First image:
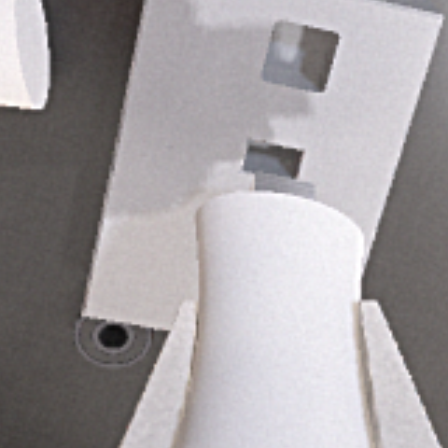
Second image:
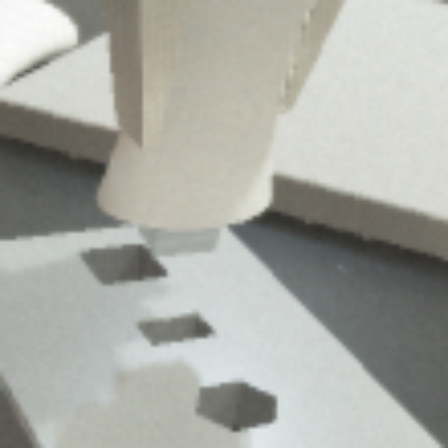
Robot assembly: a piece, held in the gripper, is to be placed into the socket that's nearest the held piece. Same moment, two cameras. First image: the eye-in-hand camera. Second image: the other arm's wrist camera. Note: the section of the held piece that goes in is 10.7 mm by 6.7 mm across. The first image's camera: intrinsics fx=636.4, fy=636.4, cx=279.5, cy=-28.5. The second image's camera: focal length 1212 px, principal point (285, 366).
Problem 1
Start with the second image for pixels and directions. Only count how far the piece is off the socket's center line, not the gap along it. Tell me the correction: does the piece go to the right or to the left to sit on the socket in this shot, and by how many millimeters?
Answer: To the right, 1.0 millimeters
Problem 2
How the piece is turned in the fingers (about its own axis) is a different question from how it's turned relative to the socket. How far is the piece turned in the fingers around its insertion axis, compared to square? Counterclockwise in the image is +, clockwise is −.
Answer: -15°
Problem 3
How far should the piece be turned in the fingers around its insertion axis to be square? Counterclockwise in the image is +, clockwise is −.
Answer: 15°
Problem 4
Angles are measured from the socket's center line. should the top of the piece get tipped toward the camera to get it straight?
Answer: no
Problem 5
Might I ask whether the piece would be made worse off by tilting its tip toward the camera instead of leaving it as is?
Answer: No
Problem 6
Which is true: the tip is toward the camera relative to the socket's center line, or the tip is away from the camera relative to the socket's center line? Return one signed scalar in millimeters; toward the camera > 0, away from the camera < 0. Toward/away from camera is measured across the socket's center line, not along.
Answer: -2.6
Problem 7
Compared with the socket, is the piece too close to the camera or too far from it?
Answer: Too far
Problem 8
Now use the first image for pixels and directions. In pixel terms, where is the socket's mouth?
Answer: (272, 161)
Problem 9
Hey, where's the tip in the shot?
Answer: (279, 190)
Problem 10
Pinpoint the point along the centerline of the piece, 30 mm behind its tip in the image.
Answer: (279, 357)
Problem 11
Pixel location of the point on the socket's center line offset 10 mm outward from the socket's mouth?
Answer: (274, 190)
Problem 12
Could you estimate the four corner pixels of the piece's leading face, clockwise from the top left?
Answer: (256, 171), (312, 183), (302, 209), (247, 198)
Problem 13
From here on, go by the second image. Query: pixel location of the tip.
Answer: (176, 241)
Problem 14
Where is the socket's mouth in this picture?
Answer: (175, 328)
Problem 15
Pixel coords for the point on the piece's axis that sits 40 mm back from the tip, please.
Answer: (226, 10)
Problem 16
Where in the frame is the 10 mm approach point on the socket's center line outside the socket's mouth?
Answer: (180, 274)
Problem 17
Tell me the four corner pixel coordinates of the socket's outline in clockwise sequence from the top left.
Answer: (135, 322), (197, 312), (215, 334), (152, 344)
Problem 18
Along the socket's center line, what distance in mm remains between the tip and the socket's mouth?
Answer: 14.3 mm
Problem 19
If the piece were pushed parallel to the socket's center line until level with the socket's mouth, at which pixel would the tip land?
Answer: (169, 319)
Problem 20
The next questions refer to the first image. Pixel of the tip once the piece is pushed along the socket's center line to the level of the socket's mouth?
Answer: (277, 149)
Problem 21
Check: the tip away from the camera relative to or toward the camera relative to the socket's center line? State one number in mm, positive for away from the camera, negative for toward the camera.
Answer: -2.6
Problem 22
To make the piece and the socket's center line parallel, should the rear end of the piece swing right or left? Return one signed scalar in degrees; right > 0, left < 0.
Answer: 3
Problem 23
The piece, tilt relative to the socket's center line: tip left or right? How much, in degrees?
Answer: right, 3°
